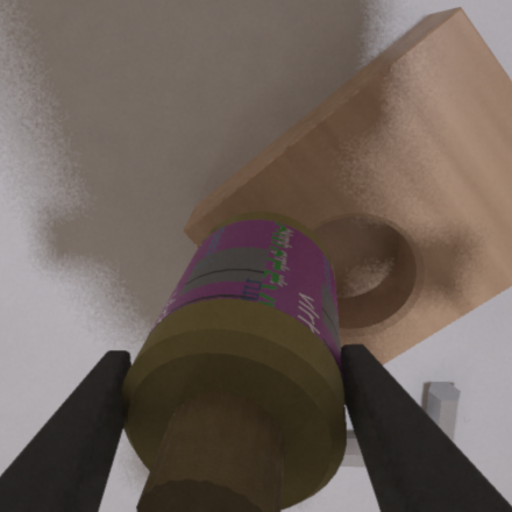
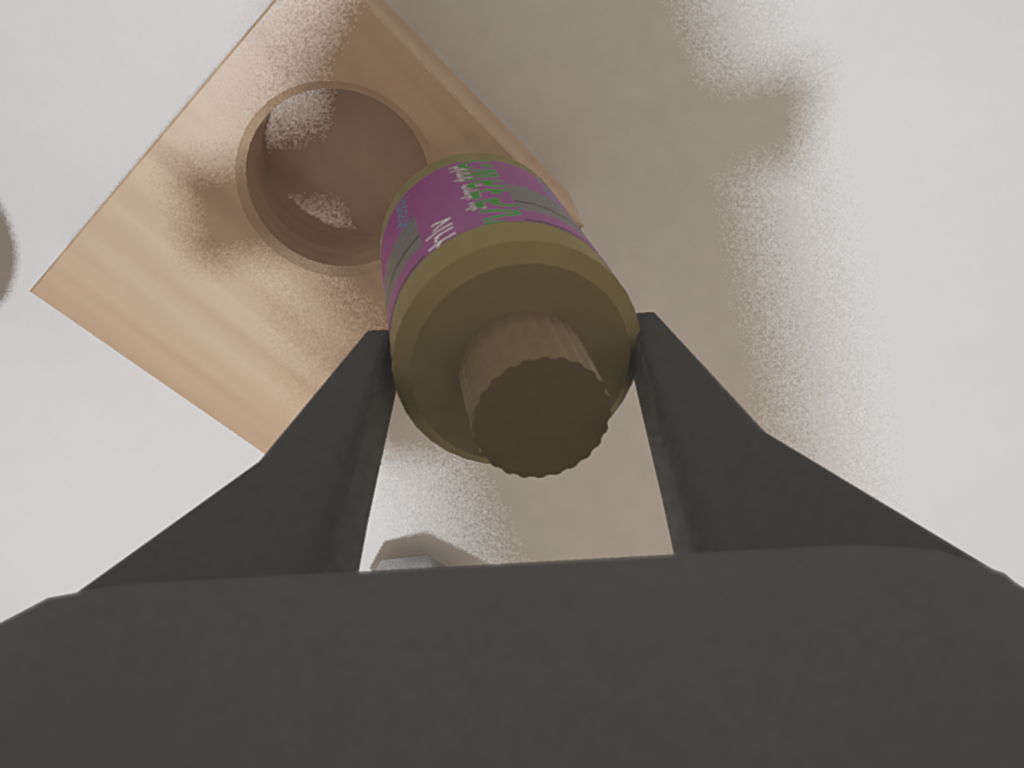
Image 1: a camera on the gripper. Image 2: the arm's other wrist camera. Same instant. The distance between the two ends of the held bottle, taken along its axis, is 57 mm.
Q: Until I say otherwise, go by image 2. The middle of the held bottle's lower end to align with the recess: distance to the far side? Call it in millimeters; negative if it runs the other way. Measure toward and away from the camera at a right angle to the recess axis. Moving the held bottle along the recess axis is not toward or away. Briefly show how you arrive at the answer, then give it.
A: Image 2: leading end at (473, 242), recess at (338, 184)
Image 1: leading end at (263, 272), recess at (353, 277)
Let g be the gap along the axis, d the offset away from image 2's camera, and s the offset to the right in image 2
s ≈ 23.6 mm
In image 2 it looks 1.3 mm out along the axis: 0.32 g + 0.92 d - 0.23 s = 1.3
In image 1 it looks -7.0 mm out along the axis: 0.49 g - 0.72 d - 0.49 s = -7.0
Solving: g = 13.3 mm, d = 2.7 mm
Answer: -2.7

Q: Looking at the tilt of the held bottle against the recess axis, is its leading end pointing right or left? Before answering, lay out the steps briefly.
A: Leading end at (473, 242)
50 mm back along its center line: (530, 388)
If it were straight, that would be at (489, 401)
The difference has a component of 38.4 px right
At about 8.56 px/mm, that's 38.4 / 8.56 = 4.5 mm
Its back end leans asin(4.5 / 50) = 5° that way, so its leading end points left
Answer: Left

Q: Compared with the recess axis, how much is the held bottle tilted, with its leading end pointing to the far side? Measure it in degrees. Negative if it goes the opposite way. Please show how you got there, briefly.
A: Leading end at (473, 242)
50 mm back along its center line: (530, 388)
If it were straight, that would be at (489, 401)
The difference has a component of 16.0 px to the near side
At about 7.45 px/mm, that's 16.0 / 7.45 = 2.1 mm
Its back end leans asin(2.1 / 50) = 2° that way, so its leading end points to the far side
Answer: 2
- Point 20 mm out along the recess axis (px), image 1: (370, 323)
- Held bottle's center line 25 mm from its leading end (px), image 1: (247, 342)
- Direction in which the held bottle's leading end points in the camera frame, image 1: [0.17, -0.32, 0.93]
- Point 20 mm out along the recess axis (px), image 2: (325, 224)
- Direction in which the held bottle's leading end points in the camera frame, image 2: [-0.17, -0.48, 0.86]
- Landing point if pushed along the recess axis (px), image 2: (470, 215)
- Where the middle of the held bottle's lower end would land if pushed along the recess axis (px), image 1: (264, 248)

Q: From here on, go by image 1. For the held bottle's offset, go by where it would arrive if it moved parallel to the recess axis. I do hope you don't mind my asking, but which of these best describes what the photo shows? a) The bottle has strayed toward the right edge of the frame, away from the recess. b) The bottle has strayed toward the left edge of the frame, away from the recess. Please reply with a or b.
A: b

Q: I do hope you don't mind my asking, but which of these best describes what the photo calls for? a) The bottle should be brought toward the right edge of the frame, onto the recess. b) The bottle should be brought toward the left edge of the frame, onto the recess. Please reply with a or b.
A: a
